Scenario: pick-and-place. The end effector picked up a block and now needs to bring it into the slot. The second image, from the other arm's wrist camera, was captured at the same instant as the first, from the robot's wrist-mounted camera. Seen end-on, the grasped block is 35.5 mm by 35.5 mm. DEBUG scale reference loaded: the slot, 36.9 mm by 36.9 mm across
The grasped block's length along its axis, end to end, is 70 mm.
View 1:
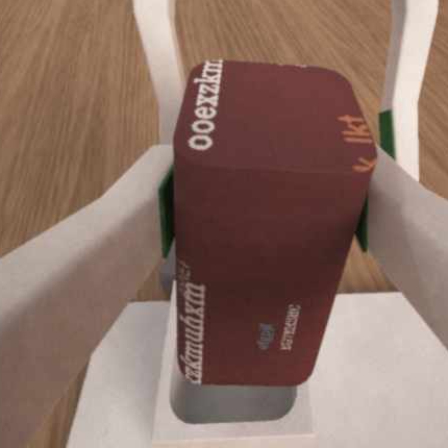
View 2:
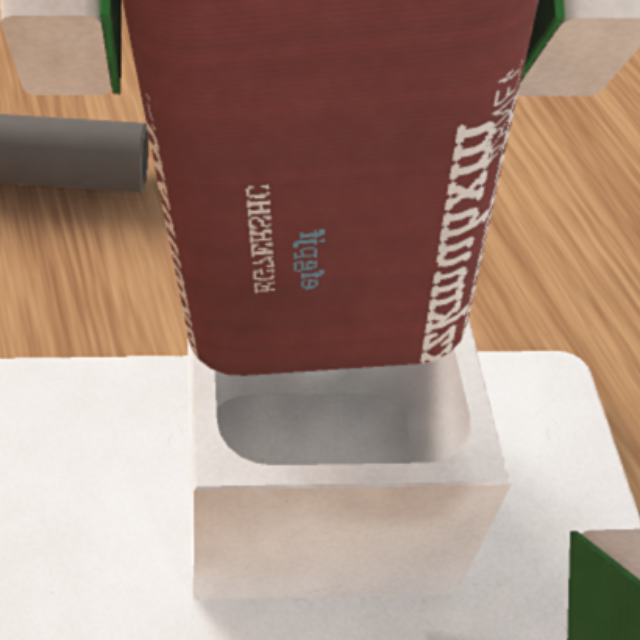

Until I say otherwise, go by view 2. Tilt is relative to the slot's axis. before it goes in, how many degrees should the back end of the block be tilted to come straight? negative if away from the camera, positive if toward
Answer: -6°
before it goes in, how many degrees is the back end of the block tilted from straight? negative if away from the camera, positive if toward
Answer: +6°
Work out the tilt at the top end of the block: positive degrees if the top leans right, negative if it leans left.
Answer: -5°
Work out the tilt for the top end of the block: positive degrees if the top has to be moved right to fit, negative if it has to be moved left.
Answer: +5°
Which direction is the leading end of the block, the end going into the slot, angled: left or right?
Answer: right
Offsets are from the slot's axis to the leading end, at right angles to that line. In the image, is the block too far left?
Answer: Yes
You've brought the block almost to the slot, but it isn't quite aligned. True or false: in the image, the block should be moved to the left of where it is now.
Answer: False
